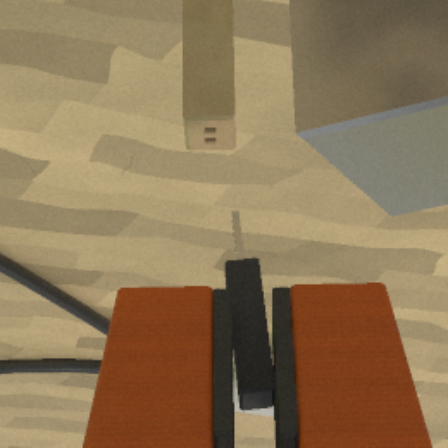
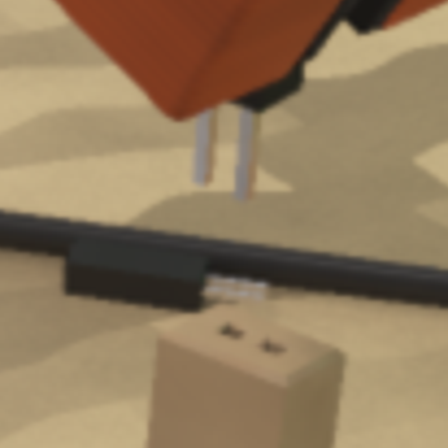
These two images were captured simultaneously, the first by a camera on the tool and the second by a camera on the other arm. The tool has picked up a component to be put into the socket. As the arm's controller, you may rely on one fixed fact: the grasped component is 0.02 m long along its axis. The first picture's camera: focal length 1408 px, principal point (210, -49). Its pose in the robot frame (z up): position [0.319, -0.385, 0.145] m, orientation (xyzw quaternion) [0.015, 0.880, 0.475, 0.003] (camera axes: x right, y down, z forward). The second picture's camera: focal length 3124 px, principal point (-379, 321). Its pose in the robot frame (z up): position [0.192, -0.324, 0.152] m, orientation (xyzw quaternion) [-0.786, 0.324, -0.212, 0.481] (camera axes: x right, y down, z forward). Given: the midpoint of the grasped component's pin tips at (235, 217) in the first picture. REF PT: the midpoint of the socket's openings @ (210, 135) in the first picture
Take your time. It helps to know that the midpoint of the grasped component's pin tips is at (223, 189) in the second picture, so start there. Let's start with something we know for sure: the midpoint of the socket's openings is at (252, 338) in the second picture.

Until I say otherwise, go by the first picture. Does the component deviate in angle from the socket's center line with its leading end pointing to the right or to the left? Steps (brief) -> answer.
Leading end at (235, 217)
10 mm back along its center line: (246, 307)
If it were straight, that would be at (237, 308)
The difference has a component of 9.0 px to the right
At about 9.77 px/mm, that's 9.0 / 9.77 = 0.9 mm
Its tail end leans asin(0.9 / 10) = 5° that way, so its leading end points to the left
Answer: left
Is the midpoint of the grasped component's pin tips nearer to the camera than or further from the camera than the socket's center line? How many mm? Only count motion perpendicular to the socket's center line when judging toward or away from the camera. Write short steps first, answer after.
The first picture: leading end at (235, 217), socket at (210, 135)
The second picture: leading end at (223, 189), socket at (252, 338)
Let g be the gap along the axis, d the offset away from the first picture's camera, and s the offset to the right in the first picture
s ≈ 2.6 mm
In the first picture it looks 8.6 mm out along the axis: 0.9 g + 0.43 d = 8.6
In the second picture it looks -2.4 mm across the axis (right is positive): -0.85 d - 0.53 s = -2.4
Solving: g = 9.0 mm, d = 1.2 mm
Answer: 1.2 mm further
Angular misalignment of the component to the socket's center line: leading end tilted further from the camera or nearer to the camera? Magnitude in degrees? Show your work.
Leading end at (235, 217)
10 mm back along its center line: (246, 307)
If it were straight, that would be at (237, 308)
The difference has a component of 0.8 px nearer to the camera
At about 3.28 px/mm, that's 0.8 / 3.28 = 0.2 mm
Its tail end leans asin(0.2 / 10) = 1° that way, so its leading end points further from the camera
Answer: 1° further
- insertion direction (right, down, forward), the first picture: [-0.01, -0.84, 0.55]
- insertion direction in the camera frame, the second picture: [-0.02, 0.89, 0.45]
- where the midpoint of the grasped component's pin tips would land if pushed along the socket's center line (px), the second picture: (204, 345)
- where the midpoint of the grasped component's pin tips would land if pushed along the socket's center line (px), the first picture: (233, 140)
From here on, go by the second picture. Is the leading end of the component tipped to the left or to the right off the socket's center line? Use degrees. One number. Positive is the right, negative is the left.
2
